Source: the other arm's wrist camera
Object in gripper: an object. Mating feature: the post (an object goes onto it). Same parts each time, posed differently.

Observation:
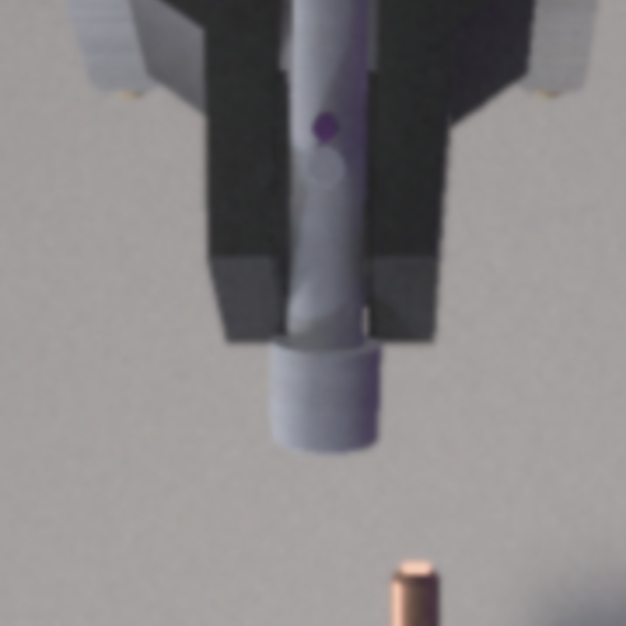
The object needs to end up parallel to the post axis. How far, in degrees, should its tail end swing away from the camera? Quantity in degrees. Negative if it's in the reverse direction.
+0.2
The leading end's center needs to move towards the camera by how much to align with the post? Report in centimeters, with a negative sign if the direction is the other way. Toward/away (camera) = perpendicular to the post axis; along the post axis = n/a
+0.27
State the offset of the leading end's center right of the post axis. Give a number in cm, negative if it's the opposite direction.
-0.98
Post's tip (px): x=416, y=568

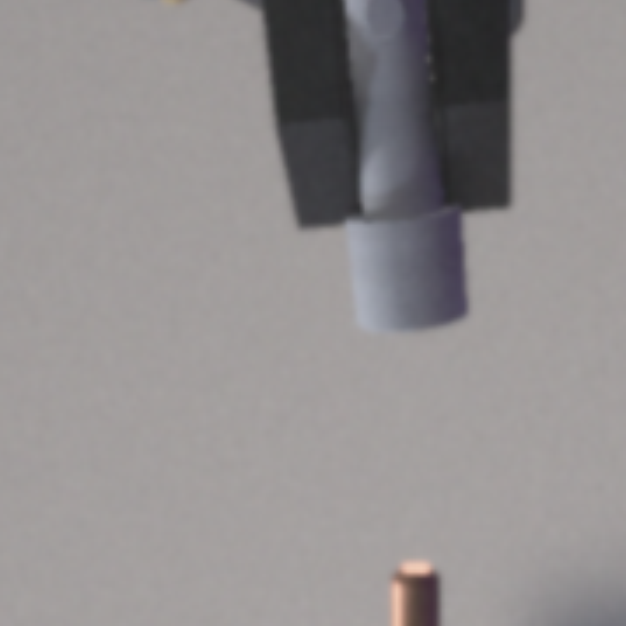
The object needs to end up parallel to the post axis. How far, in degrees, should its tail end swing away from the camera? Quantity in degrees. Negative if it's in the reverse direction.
-0.2
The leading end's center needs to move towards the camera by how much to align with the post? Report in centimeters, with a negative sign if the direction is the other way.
+0.36
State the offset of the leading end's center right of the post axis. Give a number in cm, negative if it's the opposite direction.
-0.03
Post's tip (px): x=416, y=568

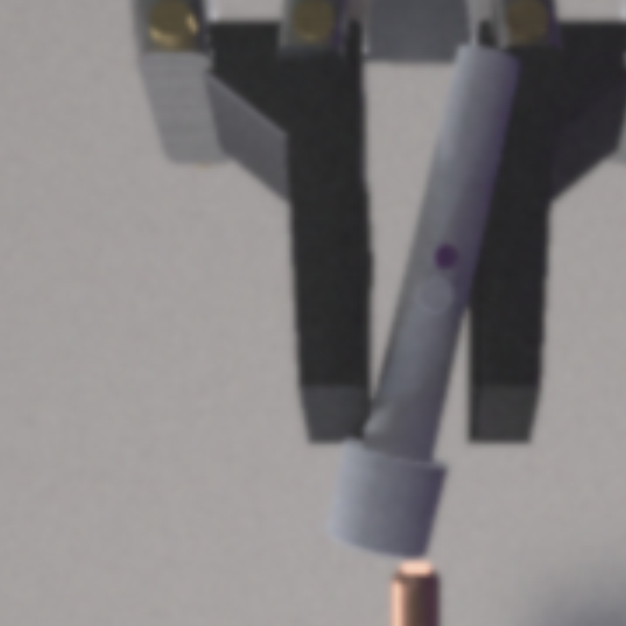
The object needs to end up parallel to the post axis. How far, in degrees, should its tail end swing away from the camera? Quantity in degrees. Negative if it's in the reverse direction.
-10.9
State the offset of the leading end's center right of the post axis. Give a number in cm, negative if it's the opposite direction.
-0.45
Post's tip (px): x=416, y=568

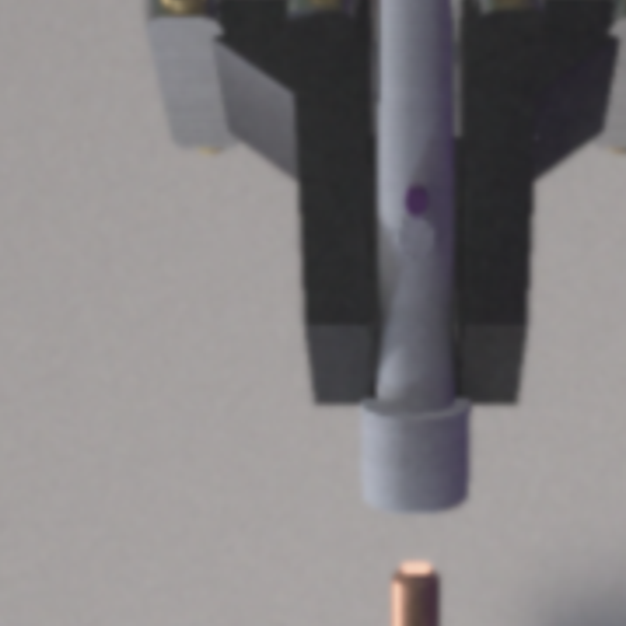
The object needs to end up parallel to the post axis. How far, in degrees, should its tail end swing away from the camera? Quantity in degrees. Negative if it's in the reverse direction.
0.0
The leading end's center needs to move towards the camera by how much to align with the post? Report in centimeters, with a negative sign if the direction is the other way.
0.00
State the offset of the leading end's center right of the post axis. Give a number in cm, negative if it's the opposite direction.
0.00
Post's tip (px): x=416, y=568

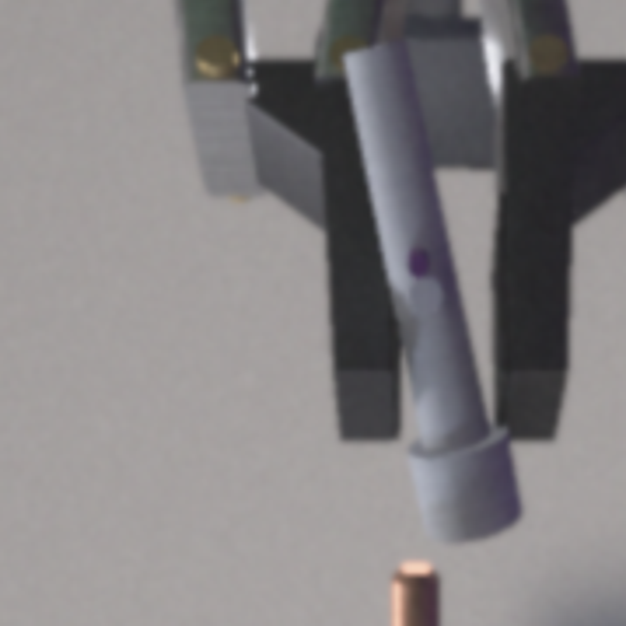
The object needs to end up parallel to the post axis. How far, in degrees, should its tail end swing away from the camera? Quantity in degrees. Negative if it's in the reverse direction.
+0.4
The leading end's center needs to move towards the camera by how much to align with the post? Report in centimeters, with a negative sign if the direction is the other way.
+0.75
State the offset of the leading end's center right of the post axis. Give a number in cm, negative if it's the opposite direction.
+0.67
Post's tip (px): x=416, y=568

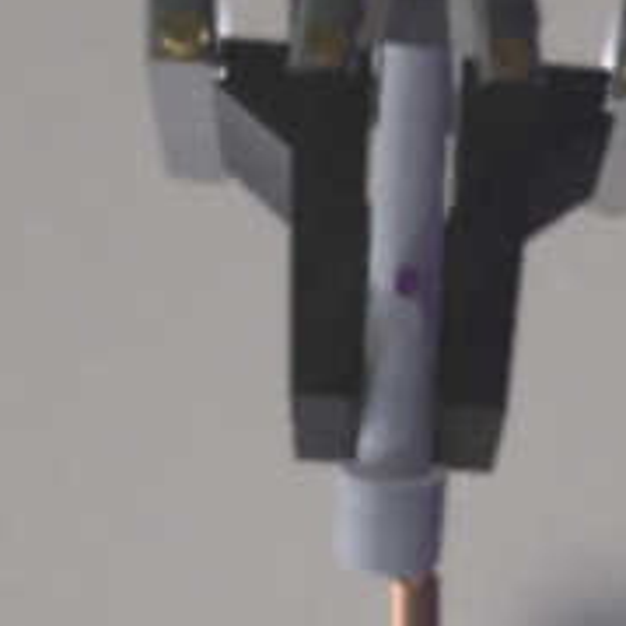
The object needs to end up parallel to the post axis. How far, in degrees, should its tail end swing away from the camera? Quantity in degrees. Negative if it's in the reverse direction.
+0.2
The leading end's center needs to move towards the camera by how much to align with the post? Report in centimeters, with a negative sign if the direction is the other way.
-0.07
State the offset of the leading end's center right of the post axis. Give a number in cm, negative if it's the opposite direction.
-0.31
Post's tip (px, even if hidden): x=416, y=568
